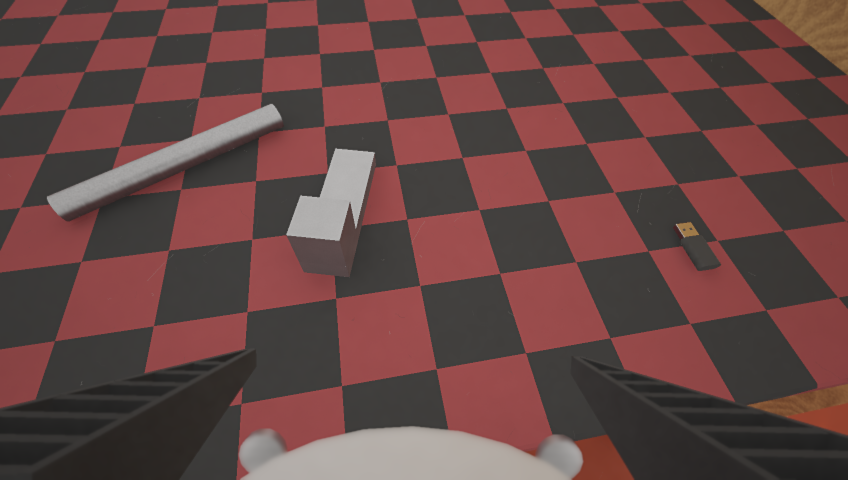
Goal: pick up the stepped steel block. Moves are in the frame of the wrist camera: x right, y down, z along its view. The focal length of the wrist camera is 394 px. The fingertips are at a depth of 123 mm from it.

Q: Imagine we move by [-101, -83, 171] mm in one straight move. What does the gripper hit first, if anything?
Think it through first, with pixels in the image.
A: Path of the gripper's tip: [414, 361] to [284, 179]
Height above the table: 110 mm to 9 mm
After 195 mm, a finger hits the stepped steel block at [349, 200].
Answer: The stepped steel block
